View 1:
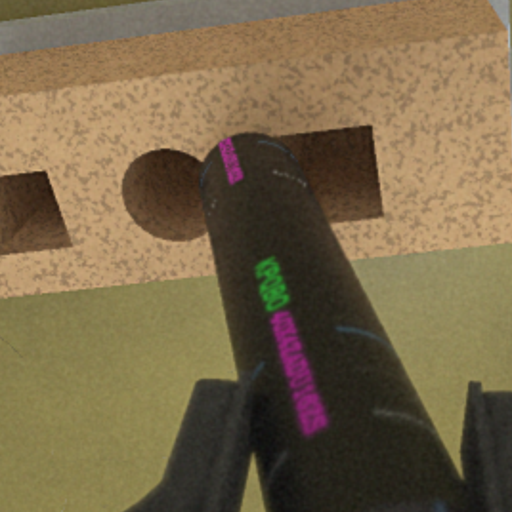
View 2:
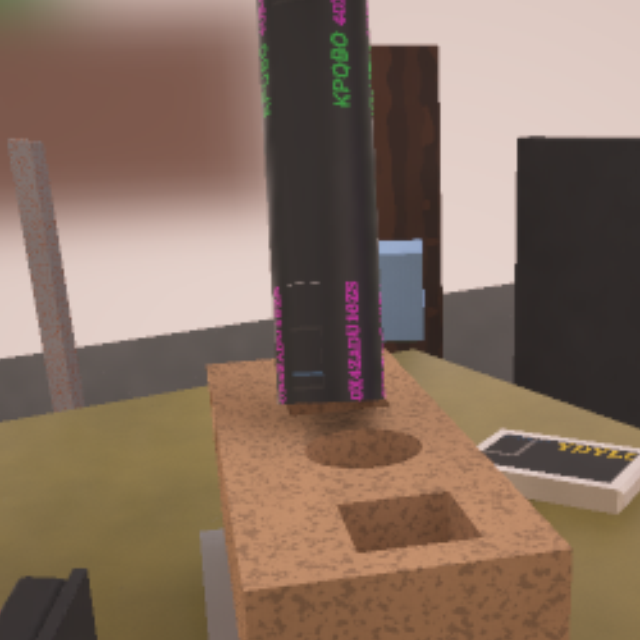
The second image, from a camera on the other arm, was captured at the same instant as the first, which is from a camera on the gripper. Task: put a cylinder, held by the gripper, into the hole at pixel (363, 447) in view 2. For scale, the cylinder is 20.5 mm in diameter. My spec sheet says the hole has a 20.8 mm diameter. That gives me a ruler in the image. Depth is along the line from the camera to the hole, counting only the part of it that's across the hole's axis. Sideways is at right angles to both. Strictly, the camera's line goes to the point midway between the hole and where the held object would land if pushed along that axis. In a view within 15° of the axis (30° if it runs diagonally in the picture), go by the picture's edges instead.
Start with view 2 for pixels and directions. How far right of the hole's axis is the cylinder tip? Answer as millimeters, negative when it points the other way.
-5.3

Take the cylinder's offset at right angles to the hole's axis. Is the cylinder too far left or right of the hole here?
left

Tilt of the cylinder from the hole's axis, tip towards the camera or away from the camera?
Towards

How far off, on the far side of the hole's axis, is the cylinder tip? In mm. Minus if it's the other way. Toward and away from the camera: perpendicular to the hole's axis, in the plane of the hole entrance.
17.0
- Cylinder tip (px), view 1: (250, 181)
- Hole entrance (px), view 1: (172, 196)
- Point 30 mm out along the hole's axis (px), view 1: (132, 263)
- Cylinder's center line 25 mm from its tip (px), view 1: (269, 235)
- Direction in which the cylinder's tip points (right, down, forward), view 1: [-0.26, -0.50, 0.83]
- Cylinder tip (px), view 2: (331, 401)
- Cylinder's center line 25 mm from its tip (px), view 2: (325, 268)
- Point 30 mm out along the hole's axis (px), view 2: (355, 275)
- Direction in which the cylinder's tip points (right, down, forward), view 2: [0.04, 0.99, 0.10]
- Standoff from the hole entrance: 3.6 mm
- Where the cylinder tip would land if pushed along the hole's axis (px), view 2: (332, 419)
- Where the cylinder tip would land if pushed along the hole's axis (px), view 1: (253, 175)
